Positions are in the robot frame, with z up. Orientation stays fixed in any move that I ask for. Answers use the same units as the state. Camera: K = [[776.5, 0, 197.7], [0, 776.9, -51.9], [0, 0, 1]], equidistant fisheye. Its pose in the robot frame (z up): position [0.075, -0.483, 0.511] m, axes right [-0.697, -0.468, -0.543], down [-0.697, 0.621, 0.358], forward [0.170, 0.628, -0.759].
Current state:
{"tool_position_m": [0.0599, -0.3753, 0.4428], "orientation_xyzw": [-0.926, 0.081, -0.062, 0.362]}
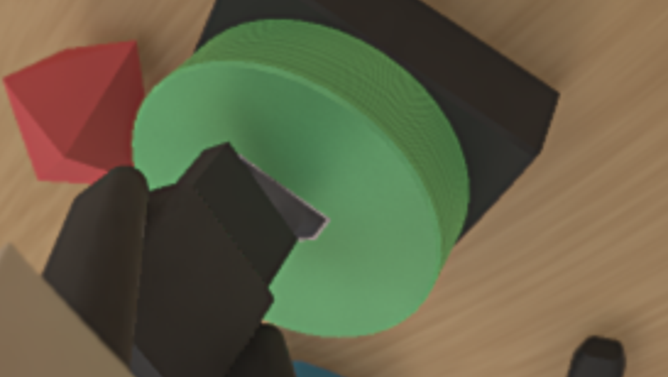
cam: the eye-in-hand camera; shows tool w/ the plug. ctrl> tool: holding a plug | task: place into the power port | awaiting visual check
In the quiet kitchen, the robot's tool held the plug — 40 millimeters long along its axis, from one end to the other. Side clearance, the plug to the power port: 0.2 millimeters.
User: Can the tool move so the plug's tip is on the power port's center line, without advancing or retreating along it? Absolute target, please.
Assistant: [0.0561, -0.3714, 0.4428]
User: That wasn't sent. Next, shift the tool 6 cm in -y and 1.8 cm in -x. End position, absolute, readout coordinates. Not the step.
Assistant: [0.0419, -0.4353, 0.4428]
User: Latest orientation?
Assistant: [-0.926, 0.081, -0.062, 0.362]
